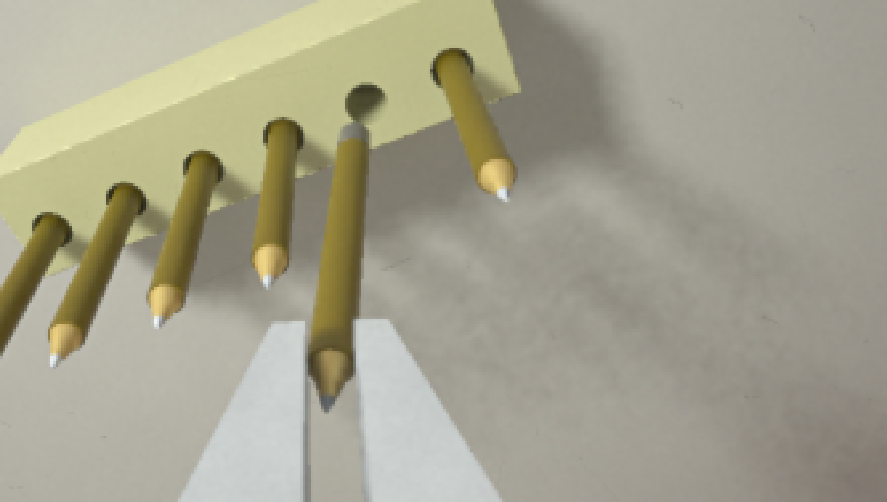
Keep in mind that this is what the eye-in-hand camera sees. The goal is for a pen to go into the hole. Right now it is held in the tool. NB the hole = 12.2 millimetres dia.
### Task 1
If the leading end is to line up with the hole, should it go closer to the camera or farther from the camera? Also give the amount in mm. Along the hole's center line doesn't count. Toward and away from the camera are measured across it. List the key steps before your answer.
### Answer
Leading end at (354, 136), hole at (366, 104)
Gap along the axis ≈ 20.0 mm
Pushed straight in, it lands at (352, 109)
Its miss has a component of 3.5 px farther from the camera
Scale that way ≈ 3.38 px/mm
Offset = 3.5 / 3.38 = 1.0 mm
Answer: closer, 1.0 mm
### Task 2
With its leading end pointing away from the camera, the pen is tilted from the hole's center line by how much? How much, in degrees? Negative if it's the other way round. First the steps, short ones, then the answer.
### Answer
Leading end at (354, 136)
50 mm back along its center line: (345, 230)
If it were straight, that would be at (362, 225)
The difference has a component of 4.0 px farther from the camera
At about 4.12 px/mm, that's 4.0 / 4.12 = 1.0 mm
Its rear end leans asin(1.0 / 50) = 1° that way, so its leading end points closer to the camera
Answer: -1
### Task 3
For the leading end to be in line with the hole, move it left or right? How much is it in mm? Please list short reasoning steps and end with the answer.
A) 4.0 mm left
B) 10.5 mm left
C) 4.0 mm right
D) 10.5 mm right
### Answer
Leading end at (354, 136), hole at (366, 104)
Gap along the axis ≈ 20.0 mm
Pushed straight in, it lands at (352, 109)
Its miss has a component of 14.2 px left
Scale that way ≈ 3.52 px/mm
Offset = 14.2 / 3.52 = 4.0 mm
Answer: C
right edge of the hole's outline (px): (387, 101)
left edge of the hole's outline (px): (345, 106)
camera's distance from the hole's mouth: 24.4 cm
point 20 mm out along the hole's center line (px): (369, 130)
